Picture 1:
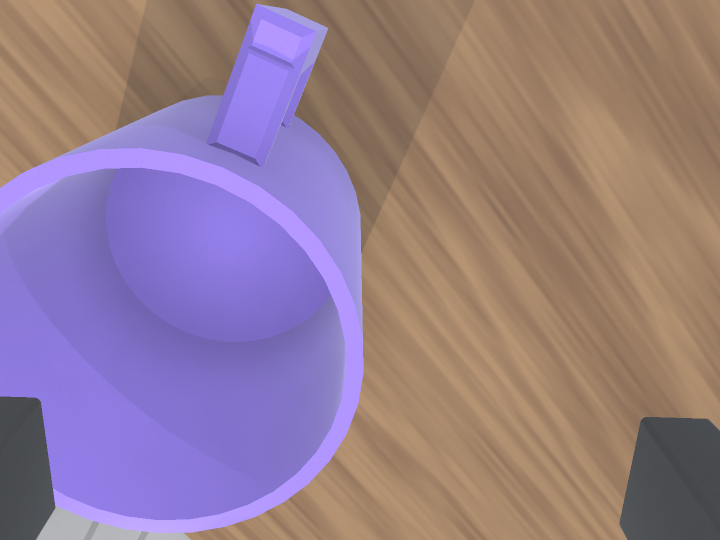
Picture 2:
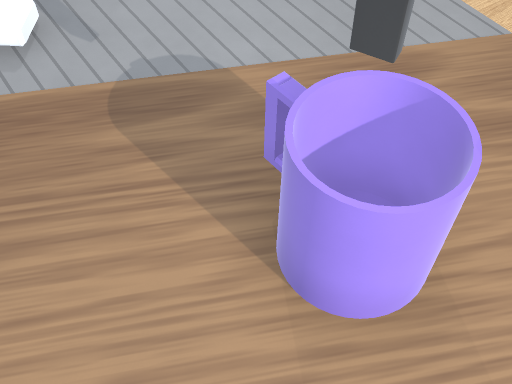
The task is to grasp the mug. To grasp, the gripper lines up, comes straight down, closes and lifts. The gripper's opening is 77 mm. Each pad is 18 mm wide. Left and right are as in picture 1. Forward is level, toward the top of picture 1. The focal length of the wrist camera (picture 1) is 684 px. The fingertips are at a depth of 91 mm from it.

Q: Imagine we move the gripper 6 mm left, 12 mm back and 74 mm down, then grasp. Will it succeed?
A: Yes.
